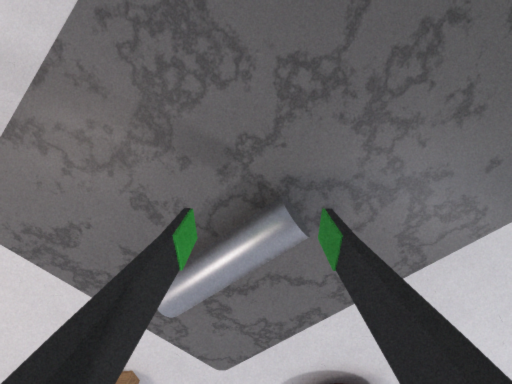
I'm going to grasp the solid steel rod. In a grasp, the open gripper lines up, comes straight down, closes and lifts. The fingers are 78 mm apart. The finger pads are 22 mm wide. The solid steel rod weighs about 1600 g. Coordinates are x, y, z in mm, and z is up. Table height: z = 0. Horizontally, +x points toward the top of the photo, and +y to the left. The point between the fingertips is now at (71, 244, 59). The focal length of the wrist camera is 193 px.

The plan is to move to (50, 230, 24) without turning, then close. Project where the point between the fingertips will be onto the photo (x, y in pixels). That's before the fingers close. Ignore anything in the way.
(274, 222)

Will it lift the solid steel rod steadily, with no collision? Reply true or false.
false
